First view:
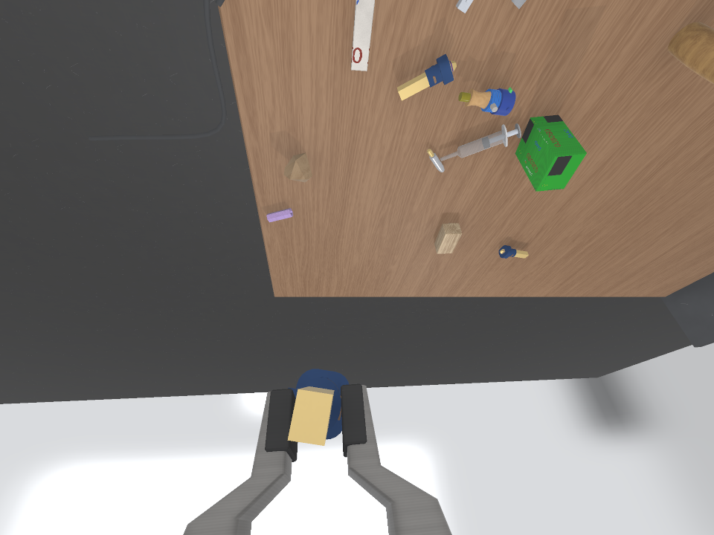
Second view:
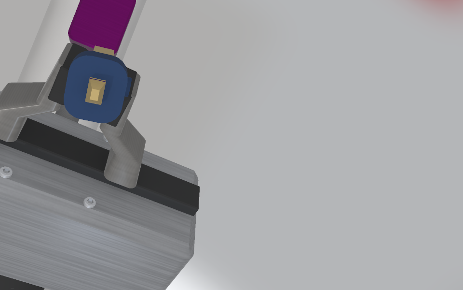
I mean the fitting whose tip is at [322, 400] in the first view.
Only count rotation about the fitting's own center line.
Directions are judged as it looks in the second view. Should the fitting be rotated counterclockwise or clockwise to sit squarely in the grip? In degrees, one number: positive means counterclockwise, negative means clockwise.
-12
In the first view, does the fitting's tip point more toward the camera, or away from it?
away
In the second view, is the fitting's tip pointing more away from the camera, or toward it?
toward
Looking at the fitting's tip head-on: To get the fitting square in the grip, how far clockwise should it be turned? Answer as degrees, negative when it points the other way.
12
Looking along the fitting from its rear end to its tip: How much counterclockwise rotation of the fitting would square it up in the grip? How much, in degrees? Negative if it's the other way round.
12
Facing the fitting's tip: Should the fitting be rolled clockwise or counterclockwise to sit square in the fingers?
clockwise
